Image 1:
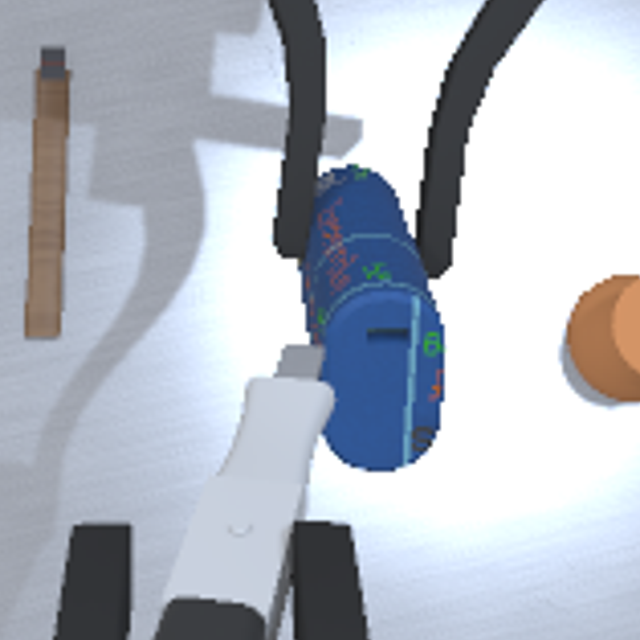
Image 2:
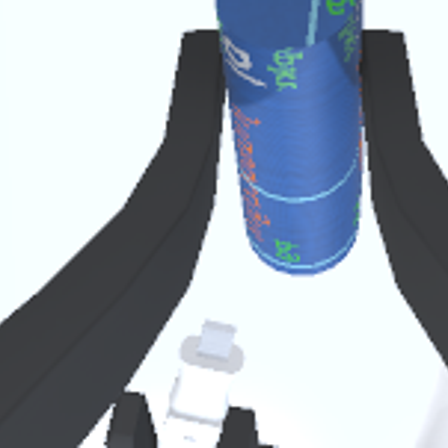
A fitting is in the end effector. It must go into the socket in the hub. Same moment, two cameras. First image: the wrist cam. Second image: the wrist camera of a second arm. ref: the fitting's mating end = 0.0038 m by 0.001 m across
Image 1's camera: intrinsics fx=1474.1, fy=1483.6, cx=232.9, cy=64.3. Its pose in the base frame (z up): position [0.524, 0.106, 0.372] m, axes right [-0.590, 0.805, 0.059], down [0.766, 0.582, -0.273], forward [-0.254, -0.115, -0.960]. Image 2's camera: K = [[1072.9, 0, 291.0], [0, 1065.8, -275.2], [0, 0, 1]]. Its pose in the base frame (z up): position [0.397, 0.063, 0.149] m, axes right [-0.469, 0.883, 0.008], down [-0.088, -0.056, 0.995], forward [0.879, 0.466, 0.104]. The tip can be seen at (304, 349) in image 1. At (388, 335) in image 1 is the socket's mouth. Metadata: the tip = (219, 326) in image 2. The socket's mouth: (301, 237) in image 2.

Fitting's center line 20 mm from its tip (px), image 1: (268, 465)
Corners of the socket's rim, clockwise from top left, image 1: (367, 328), (409, 329), (408, 342), (367, 341)
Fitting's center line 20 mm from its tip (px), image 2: (202, 387)
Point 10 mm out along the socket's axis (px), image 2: (305, 281)
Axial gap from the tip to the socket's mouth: 13.4 mm
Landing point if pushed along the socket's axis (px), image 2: (209, 270)
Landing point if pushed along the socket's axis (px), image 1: (296, 290)
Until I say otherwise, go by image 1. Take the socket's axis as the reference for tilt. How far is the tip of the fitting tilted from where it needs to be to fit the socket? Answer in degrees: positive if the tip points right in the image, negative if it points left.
+12°
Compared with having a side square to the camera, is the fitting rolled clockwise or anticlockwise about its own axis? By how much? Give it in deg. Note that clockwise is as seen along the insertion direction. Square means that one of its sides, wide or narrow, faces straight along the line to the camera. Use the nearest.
Unclear from this view: probably between 4 degrees clockwise and 25 degrees anticlockwise. I'd look again from closer, or from another side.
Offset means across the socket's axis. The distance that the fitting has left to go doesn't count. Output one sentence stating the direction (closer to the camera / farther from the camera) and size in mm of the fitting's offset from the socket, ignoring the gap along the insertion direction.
The fitting is 6.8 mm closer to the camera.
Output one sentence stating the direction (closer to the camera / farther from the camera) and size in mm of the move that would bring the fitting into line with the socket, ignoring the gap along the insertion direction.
Move it 6.8 mm farther from the camera.
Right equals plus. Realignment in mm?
8.3 mm
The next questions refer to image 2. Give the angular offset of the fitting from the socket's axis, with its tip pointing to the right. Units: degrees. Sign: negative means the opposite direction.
11
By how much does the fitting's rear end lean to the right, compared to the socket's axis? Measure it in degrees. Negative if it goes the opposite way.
-11
